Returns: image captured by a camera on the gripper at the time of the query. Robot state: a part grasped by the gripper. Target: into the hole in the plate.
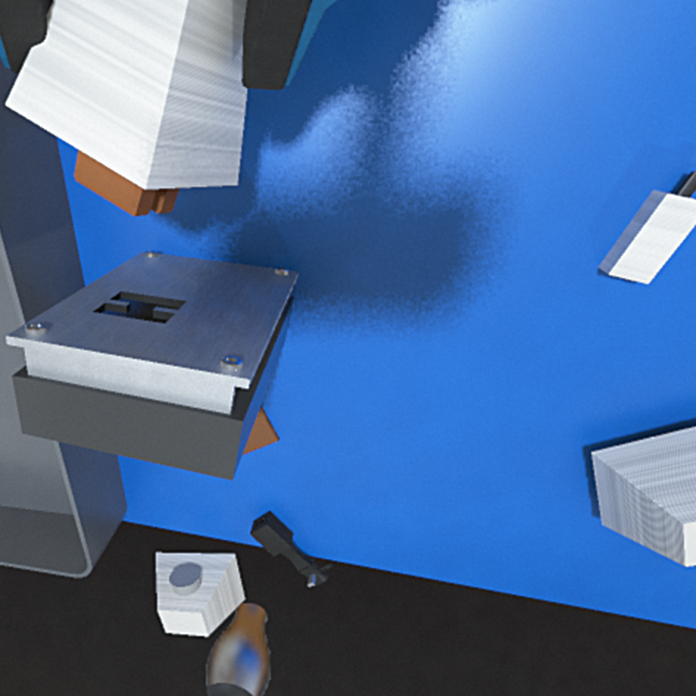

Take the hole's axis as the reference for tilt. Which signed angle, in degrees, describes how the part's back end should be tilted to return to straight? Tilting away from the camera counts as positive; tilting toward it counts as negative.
+7°
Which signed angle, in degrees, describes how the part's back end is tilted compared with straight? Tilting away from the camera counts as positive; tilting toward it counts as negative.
-7°
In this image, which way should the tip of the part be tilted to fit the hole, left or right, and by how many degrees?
Right, 17 degrees
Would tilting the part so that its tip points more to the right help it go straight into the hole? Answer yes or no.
yes
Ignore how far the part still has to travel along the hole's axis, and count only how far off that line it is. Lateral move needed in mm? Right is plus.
5 mm
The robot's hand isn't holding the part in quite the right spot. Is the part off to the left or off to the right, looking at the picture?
It's off to the left.
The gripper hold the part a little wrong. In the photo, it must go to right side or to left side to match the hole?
Right side
